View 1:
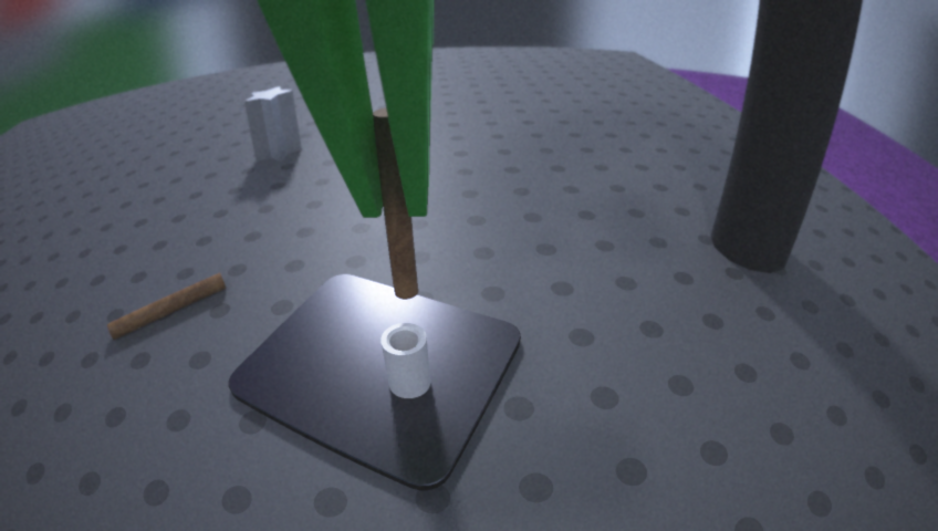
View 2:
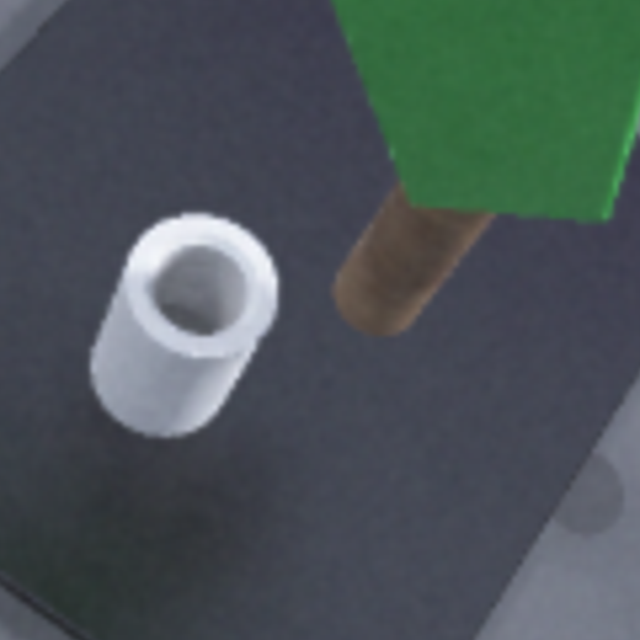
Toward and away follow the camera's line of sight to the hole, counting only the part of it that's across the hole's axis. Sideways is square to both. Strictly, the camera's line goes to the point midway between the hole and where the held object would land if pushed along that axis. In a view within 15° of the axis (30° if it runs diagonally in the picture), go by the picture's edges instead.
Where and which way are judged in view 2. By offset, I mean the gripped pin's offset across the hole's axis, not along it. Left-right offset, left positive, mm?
-14.9 mm
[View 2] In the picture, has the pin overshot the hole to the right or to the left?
It has overshot to the right.
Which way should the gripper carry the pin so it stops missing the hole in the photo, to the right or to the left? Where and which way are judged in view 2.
It should carry it to the left.
